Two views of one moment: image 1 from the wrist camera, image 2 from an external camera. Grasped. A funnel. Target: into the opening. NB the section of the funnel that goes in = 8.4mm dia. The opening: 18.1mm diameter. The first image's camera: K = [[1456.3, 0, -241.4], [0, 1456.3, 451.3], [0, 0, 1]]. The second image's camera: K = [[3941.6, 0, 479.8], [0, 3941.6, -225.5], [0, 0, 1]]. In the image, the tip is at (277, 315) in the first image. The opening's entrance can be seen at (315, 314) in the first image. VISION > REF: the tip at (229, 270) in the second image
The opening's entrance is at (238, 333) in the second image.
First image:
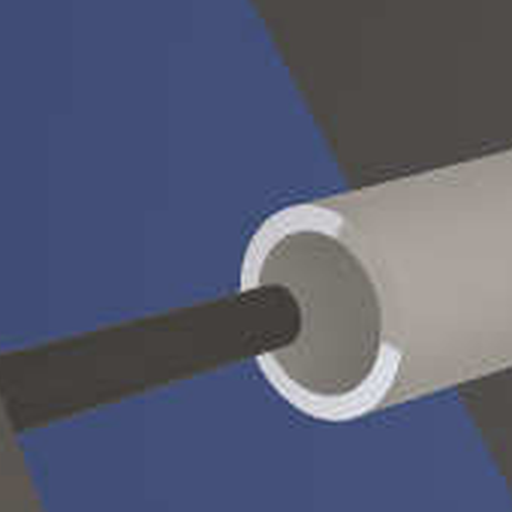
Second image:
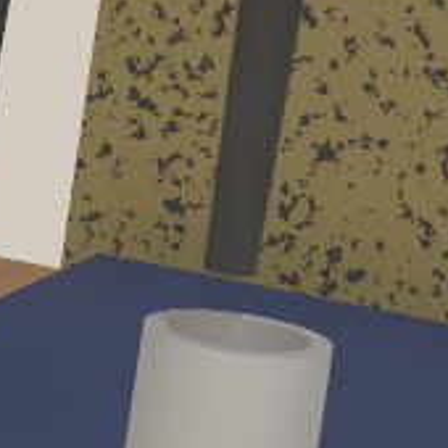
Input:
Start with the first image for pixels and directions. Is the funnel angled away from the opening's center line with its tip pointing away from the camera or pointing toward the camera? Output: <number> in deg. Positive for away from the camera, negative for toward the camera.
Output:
0.0

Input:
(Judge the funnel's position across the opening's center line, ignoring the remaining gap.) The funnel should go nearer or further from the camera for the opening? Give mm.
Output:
Further, 2.8 mm.

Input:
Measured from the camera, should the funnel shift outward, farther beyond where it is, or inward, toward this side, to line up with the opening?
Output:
Outward

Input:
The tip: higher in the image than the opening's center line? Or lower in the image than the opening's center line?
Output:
Higher

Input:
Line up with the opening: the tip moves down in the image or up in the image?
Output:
Down

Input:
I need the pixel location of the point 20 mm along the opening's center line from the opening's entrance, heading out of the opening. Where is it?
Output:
(164, 358)

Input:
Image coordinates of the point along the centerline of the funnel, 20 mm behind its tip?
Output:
(119, 361)

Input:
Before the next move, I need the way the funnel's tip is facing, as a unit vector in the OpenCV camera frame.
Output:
[0.90, -0.26, 0.34]

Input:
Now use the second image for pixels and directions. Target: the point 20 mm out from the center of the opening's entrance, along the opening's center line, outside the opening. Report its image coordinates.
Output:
(262, 174)

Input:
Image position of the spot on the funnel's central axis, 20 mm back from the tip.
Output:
(253, 111)

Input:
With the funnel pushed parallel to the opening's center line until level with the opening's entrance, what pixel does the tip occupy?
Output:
(221, 327)

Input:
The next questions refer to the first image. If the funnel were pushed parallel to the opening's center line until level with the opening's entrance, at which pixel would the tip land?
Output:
(331, 299)

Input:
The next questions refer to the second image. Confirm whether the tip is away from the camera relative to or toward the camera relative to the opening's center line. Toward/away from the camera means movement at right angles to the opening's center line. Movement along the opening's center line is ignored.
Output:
Away
